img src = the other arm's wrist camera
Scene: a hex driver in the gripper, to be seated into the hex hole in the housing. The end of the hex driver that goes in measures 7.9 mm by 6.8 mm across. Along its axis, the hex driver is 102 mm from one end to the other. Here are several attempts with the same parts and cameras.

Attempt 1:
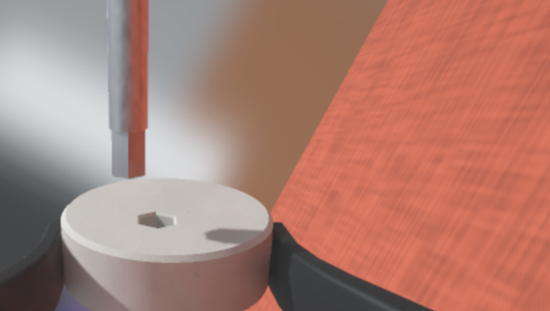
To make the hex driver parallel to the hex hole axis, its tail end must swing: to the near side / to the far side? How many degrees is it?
0°

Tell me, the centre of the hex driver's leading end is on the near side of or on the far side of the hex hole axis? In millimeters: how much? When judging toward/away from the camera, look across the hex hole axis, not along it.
6.2 mm to the near side

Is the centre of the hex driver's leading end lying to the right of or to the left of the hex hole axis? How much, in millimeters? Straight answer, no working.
6.3 mm left

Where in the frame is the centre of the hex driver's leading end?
(128, 174)

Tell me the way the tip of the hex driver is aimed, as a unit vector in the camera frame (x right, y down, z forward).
[0.00, 0.91, 0.41]

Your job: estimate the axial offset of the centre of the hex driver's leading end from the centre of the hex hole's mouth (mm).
12.8

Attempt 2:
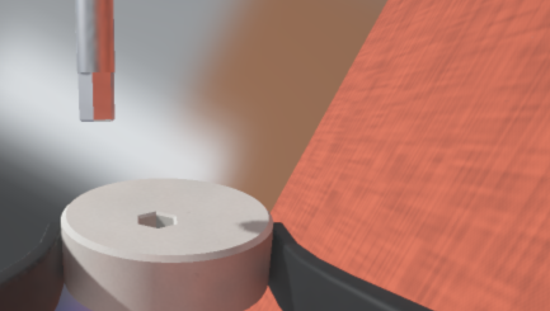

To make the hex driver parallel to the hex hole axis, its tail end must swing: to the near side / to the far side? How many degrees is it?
13° to the near side

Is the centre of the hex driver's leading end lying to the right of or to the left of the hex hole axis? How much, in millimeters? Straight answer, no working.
12.9 mm left

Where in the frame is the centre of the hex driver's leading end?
(97, 121)

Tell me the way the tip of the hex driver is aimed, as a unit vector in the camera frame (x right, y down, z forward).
[0.01, 0.98, 0.20]

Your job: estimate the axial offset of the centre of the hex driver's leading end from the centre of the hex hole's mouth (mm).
22.5

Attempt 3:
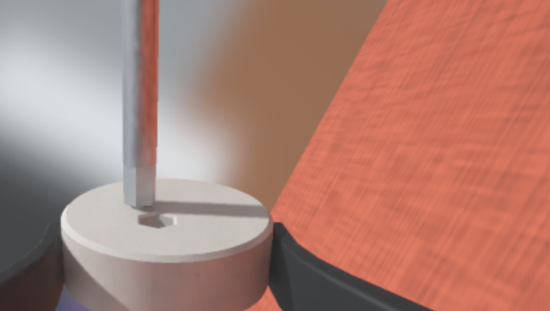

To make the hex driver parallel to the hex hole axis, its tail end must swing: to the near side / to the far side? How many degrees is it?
0°

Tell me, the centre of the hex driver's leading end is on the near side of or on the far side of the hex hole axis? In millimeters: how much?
8.4 mm to the far side

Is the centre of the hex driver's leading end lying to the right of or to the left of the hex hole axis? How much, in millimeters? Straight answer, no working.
4.1 mm left

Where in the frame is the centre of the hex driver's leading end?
(139, 202)

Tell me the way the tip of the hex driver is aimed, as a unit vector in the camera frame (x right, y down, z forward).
[0.00, 0.91, 0.41]

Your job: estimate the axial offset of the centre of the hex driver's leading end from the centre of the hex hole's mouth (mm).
0.8

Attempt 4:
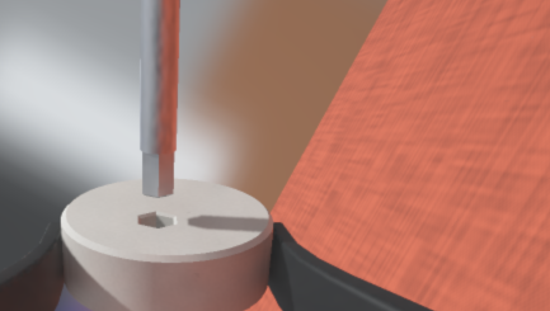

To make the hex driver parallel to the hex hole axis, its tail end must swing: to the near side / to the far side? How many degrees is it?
0°

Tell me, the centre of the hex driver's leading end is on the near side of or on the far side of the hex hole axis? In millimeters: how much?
0.0 mm

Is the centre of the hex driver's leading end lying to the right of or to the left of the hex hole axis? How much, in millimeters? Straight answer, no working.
0.0 mm

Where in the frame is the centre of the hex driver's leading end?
(157, 192)

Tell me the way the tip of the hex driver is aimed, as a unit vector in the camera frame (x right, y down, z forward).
[0.00, 0.91, 0.41]

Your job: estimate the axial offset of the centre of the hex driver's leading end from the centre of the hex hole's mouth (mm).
6.5

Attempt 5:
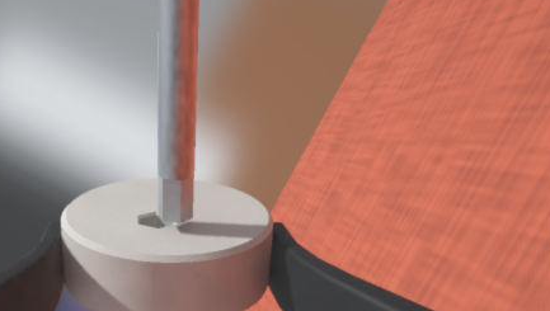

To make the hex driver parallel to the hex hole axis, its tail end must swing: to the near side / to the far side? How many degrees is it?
0°

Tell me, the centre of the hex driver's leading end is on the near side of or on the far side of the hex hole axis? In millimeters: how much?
4.2 mm to the near side

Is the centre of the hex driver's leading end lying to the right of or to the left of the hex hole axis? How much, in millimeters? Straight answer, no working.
4.0 mm right

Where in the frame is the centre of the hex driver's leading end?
(175, 217)

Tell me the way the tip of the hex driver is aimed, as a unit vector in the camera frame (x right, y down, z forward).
[0.01, 0.91, 0.41]

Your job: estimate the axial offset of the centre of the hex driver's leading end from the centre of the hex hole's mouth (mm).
2.3

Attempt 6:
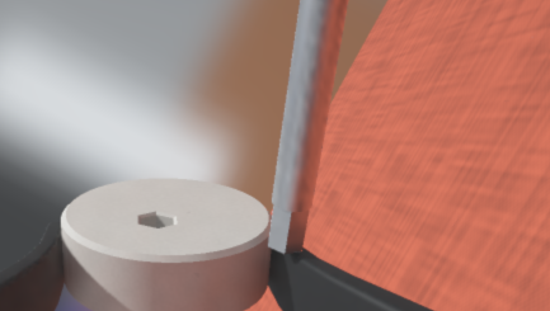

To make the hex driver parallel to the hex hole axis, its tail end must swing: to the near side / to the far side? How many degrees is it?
6° to the far side

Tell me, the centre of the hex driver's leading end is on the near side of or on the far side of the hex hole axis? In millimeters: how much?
11.6 mm to the near side

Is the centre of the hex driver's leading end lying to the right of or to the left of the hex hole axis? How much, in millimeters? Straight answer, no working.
27.5 mm right

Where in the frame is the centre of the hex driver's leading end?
(285, 245)

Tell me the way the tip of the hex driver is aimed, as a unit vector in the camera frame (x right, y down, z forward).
[-0.03, 0.86, 0.51]

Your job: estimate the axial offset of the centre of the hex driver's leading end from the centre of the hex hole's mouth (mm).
0.5

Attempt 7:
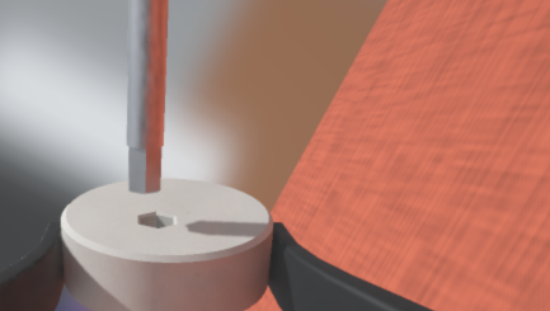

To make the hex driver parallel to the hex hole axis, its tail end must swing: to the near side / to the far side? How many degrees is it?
3° to the near side

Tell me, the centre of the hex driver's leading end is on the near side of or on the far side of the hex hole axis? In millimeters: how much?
2.9 mm to the near side

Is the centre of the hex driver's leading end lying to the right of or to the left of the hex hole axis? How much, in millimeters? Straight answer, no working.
3.0 mm left

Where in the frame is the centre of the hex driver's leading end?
(144, 189)

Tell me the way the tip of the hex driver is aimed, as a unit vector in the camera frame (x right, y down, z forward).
[-0.02, 0.93, 0.36]

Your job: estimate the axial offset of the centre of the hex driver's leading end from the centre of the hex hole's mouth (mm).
8.2

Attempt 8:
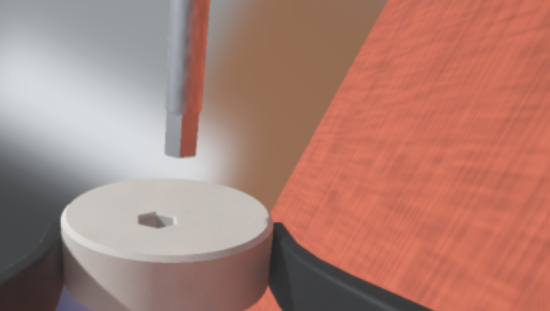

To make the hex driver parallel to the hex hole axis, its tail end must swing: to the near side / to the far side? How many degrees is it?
0°

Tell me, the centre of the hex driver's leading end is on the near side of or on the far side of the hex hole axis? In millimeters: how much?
2.4 mm to the far side

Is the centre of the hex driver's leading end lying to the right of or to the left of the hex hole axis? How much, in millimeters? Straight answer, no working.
4.8 mm right

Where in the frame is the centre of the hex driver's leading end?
(180, 154)

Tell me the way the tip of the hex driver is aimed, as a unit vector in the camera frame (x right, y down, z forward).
[-0.04, 0.91, 0.42]

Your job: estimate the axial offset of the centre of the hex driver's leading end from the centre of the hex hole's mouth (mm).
14.7
